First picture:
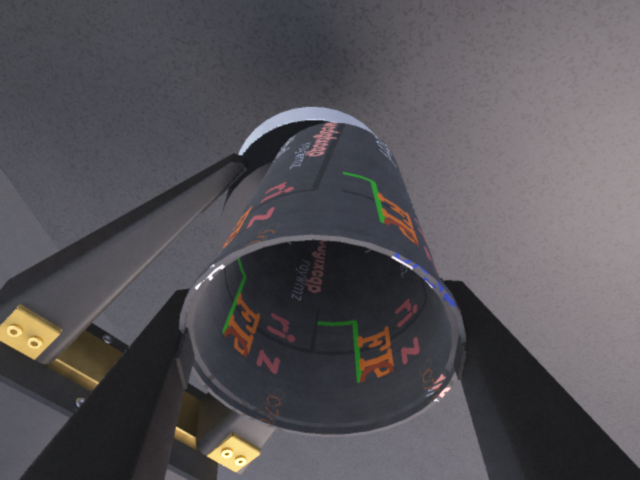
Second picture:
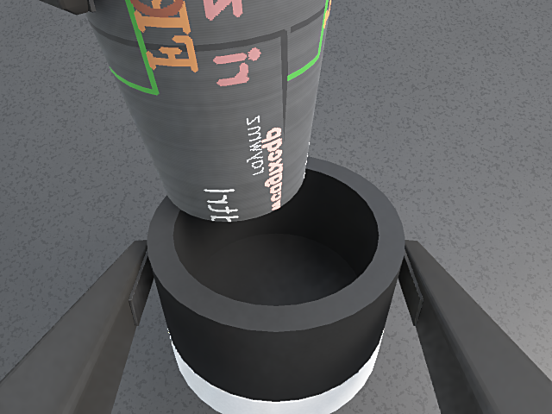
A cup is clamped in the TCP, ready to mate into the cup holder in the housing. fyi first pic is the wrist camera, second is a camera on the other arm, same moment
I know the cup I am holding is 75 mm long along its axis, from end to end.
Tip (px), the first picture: x=335, y=183
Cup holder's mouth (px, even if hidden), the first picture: x=313, y=240
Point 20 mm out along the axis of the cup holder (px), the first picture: x=314, y=273
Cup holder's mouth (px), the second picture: x=276, y=223
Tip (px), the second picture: x=234, y=170
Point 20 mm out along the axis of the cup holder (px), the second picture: x=276, y=162
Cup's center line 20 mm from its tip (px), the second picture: x=226, y=114
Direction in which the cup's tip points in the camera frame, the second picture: [0.04, 0.70, 0.71]
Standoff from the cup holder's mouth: 2 mm
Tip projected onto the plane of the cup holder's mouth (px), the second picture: x=234, y=175
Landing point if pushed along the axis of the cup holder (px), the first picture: x=334, y=180
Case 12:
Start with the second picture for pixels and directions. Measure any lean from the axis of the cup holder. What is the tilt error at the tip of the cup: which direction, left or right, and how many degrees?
Right, 2°
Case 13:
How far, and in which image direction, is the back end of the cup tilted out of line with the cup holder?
2° to the left
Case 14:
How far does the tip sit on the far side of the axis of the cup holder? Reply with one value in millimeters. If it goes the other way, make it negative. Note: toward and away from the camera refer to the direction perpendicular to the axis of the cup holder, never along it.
22
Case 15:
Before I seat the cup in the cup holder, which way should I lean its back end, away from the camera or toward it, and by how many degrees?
Away from the camera, by 5 degrees.
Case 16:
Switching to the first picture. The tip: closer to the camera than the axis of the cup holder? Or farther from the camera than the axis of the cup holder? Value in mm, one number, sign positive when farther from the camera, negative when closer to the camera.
-24
